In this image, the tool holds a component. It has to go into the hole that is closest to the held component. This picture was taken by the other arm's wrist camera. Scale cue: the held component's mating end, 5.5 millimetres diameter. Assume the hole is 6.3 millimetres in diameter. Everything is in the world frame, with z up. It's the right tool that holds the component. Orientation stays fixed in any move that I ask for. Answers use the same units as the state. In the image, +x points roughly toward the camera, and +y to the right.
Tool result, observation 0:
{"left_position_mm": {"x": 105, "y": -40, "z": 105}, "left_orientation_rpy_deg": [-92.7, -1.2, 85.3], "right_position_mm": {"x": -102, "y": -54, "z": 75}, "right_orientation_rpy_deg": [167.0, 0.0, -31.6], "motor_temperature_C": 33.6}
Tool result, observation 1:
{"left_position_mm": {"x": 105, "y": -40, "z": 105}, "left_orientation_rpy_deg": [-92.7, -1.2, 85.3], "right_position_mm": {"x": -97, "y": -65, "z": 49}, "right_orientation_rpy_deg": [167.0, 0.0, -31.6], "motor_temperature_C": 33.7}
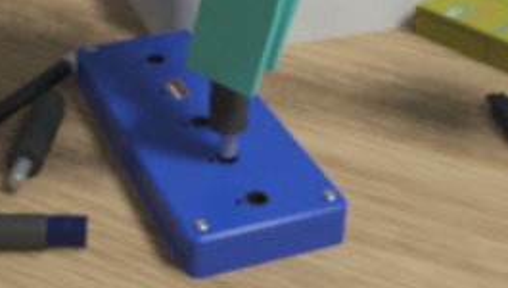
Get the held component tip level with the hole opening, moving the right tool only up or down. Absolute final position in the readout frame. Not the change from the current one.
{"x": -97, "y": -65, "z": 46}
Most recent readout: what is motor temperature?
33.7 C
